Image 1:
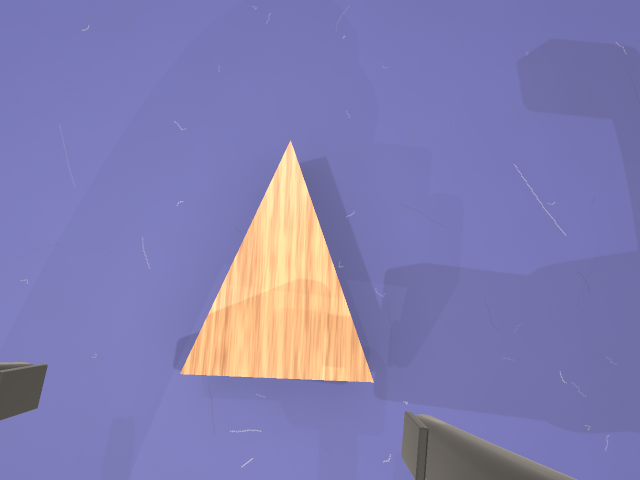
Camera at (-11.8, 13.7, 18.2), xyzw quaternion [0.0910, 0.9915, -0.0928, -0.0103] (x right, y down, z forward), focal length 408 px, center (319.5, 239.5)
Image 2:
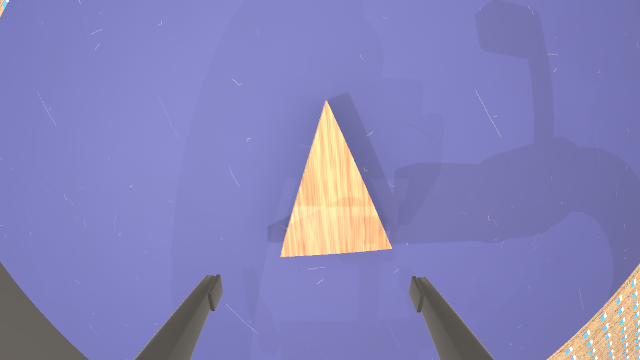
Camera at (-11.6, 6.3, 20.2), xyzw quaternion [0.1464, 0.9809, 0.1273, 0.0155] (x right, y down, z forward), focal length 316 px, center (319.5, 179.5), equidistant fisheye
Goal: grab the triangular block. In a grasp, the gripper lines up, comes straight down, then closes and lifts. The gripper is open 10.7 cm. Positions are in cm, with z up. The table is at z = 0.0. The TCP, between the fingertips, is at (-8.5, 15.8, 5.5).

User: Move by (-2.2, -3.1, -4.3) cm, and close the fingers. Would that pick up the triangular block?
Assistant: Yes
